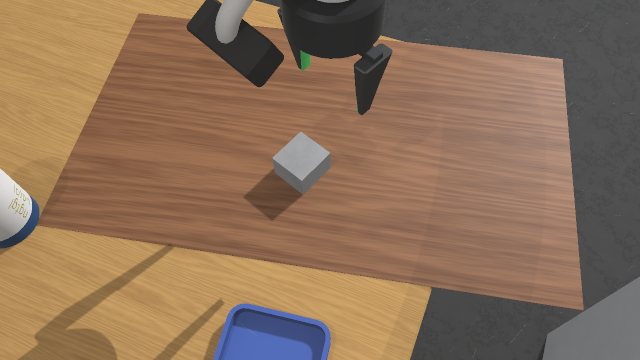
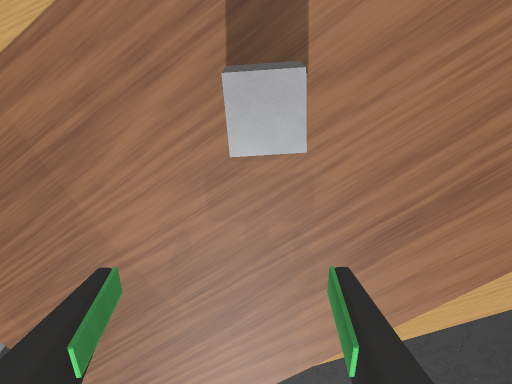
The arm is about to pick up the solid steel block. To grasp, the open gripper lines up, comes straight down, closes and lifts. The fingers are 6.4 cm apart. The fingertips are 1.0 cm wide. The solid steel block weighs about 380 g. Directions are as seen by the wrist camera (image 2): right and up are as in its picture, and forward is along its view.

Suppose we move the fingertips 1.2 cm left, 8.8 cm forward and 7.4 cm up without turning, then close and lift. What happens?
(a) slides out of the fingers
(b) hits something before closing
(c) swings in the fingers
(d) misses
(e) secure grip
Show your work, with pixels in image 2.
Open fingertips: (157, 105) and (274, 105)
Their height above the table: 0.8 cm
Way in: a finger hits the solid steel block at (278, 104).
Answer: b

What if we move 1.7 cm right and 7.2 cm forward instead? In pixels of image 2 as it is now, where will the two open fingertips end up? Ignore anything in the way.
(206, 245) and (333, 245)

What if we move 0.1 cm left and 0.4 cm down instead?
(118, 292) and (326, 291)

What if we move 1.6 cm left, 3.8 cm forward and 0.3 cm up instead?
(114, 251) and (270, 250)

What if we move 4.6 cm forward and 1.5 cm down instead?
(159, 289) and (307, 288)
